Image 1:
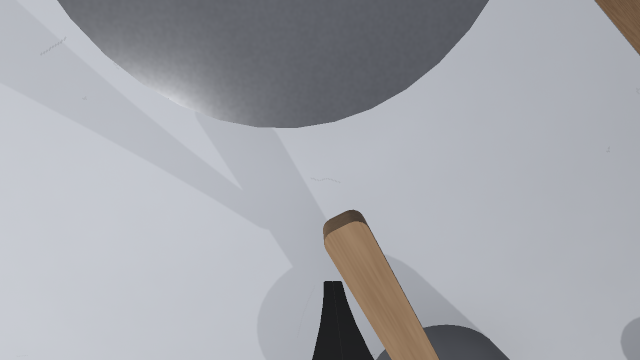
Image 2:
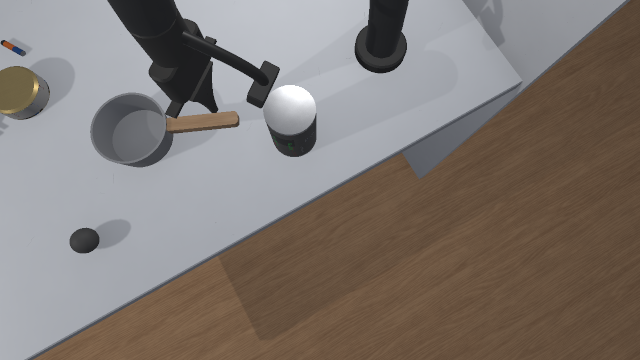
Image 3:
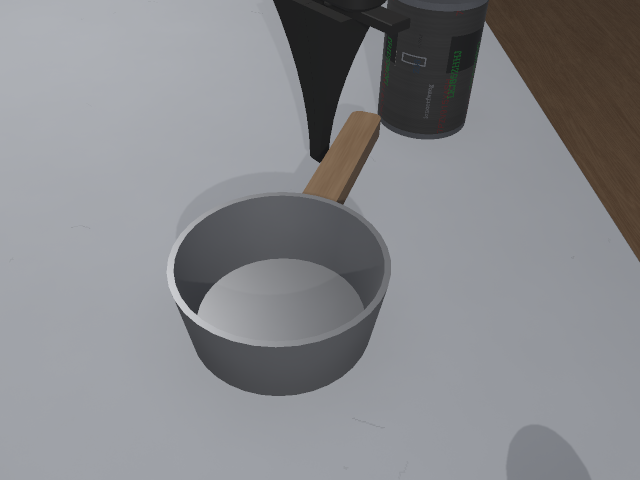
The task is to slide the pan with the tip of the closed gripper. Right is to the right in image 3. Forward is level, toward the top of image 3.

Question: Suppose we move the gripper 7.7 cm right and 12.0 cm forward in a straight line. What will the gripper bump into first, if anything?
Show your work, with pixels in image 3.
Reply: Path of the gripper's tip: (319, 158) to (410, 79)
Height above the table: 2.4 cm to 2.4 cm
After 1.8 cm, a finger hits the pan at (344, 124).
Answer: The pan
